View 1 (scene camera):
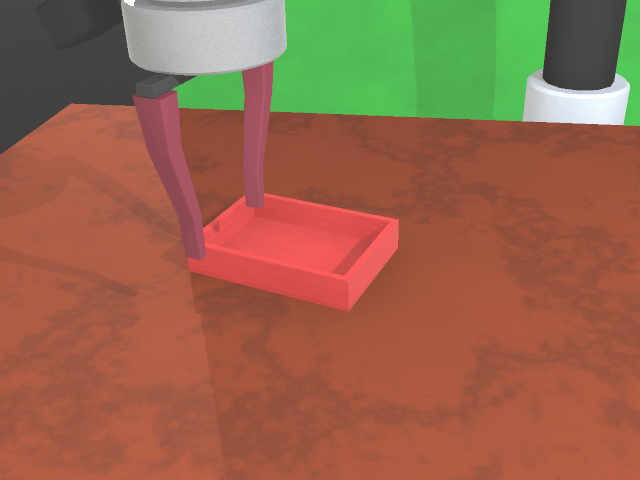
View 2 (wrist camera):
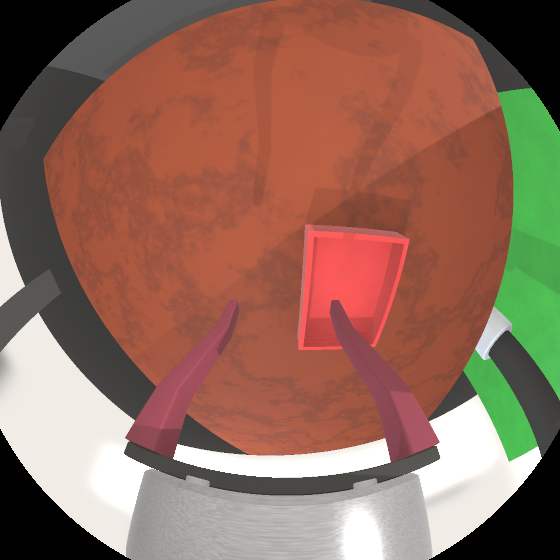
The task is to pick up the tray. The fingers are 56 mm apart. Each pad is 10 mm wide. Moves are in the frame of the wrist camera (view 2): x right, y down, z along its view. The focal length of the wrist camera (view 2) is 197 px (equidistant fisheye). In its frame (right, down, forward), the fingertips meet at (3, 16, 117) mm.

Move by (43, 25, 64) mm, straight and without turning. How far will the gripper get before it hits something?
About 74 mm

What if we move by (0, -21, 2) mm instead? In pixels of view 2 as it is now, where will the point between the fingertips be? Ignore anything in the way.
(284, 271)

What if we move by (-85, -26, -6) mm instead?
(154, 265)

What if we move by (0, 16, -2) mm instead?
(284, 333)
